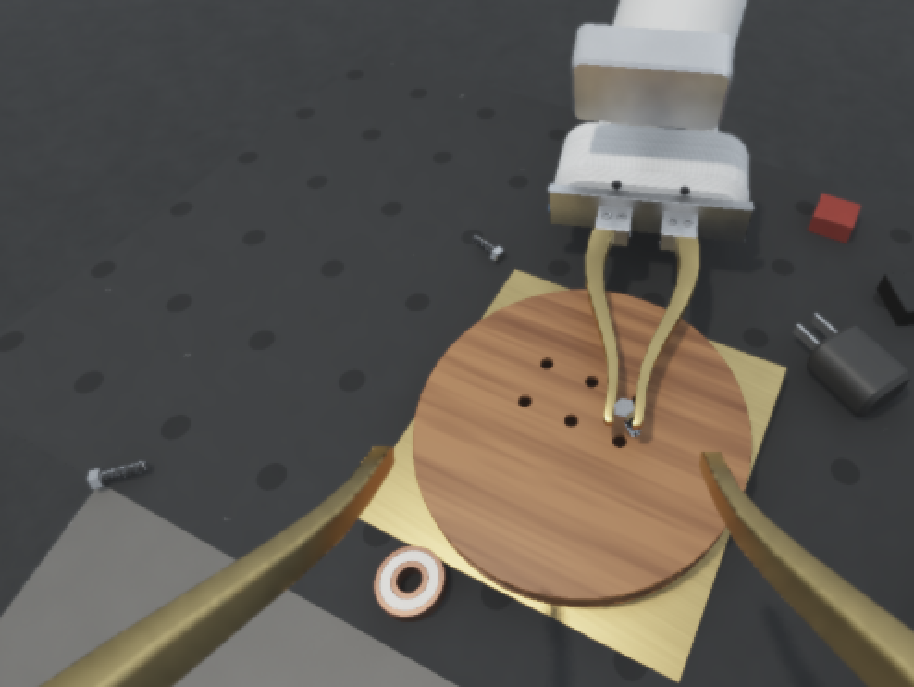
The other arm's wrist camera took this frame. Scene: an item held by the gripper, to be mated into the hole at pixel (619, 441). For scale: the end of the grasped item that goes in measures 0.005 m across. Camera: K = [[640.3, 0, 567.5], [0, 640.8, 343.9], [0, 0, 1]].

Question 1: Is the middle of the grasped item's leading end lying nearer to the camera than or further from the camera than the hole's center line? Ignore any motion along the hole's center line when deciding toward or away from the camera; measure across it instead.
further

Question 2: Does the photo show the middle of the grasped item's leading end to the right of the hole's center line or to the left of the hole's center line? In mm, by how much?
right, 6.1 mm

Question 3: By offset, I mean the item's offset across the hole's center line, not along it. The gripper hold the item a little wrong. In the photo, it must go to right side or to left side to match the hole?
Left side

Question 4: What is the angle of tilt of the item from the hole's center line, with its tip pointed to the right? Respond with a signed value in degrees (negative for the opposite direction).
16

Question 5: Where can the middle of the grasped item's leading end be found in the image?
(635, 431)

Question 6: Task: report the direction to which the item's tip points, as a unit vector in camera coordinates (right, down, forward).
[0.30, 0.56, 0.77]

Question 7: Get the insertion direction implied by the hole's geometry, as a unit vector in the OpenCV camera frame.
[0.03, 0.55, 0.83]

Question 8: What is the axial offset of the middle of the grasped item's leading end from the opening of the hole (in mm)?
0.8 mm

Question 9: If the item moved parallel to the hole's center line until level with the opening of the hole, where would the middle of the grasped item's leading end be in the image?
(635, 432)
